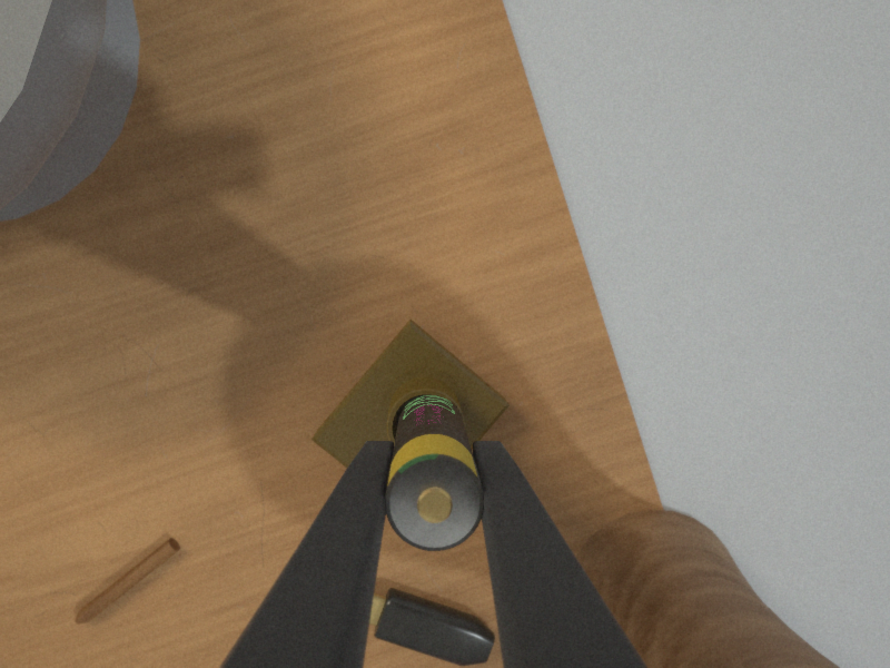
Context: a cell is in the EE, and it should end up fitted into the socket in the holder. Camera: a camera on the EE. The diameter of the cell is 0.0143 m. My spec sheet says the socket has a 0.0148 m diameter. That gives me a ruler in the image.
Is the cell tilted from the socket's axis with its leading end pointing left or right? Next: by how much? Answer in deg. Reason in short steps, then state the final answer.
Leading end at [430, 427]
50 mm back along its center line: [434, 503]
If it were straight, that would be at [440, 508]
The difference has a component of 6.0 px left
At about 7.0 px/mm, that's 6.0 / 7.0 = 0.9 mm
Its rear end leans asin(0.9 / 50) = 1° that way, so its leading end points right
So: right, 1°
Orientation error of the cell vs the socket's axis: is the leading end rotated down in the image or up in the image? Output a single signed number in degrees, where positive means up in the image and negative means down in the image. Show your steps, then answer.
Leading end at [430, 427]
50 mm back along its center line: [434, 503]
If it were straight, that would be at [440, 508]
The difference has a component of 4.7 px up in the image
At about 6.82 px/mm, that's 4.7 / 6.82 = 0.7 mm
Its rear end leans asin(0.7 / 50) = 1° that way, so its leading end points down in the image
So: -1
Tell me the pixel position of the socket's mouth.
[425, 427]
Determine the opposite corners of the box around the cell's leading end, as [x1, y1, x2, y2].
[397, 394, 463, 459]
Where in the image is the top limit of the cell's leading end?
[430, 394]
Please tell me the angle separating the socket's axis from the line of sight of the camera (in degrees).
13°
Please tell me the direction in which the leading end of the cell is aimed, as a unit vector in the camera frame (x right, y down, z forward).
[-0.01, -0.07, 1.00]
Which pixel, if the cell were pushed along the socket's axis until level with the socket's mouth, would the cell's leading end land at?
[430, 425]
